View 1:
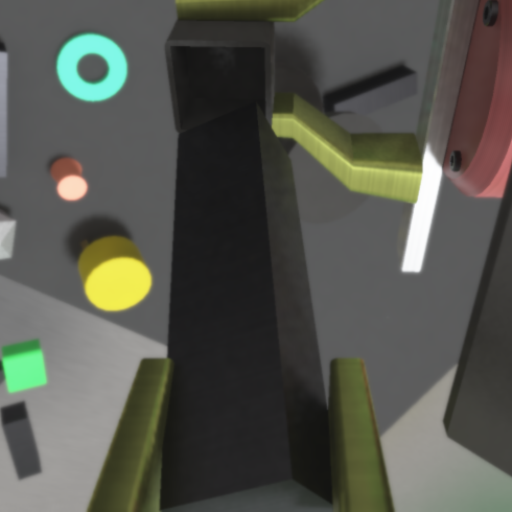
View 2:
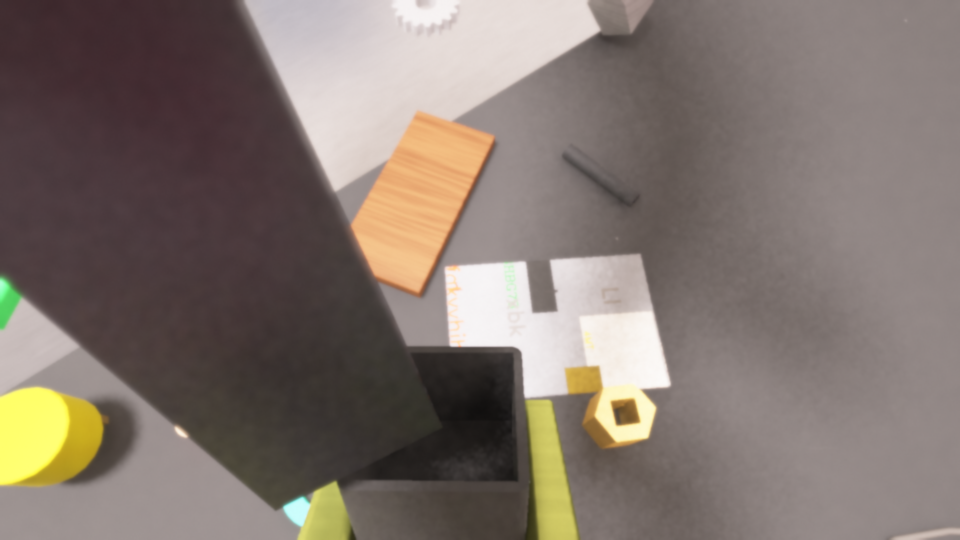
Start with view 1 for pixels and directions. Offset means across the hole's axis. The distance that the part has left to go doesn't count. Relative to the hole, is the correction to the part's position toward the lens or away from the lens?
Toward the lens

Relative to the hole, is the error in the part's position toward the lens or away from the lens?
Away from the lens

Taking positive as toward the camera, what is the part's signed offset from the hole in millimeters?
-9.3 mm

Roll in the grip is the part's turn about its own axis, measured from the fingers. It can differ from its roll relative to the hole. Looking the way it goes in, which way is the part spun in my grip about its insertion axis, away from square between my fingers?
Counterclockwise

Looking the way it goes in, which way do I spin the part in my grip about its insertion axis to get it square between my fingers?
Clockwise

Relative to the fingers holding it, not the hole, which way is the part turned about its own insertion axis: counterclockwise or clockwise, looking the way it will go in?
Counterclockwise

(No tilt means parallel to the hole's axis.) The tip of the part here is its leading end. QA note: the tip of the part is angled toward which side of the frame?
Left

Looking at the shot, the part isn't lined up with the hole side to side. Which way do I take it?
Left

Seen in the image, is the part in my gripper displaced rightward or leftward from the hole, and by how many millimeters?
Rightward, 5.8 mm

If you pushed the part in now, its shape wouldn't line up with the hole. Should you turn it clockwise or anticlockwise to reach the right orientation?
Turn it clockwise.

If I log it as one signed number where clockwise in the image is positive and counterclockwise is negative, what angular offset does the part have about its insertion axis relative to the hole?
-24°

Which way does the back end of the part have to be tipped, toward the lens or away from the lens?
Toward the lens

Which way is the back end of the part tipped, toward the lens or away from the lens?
Away from the lens
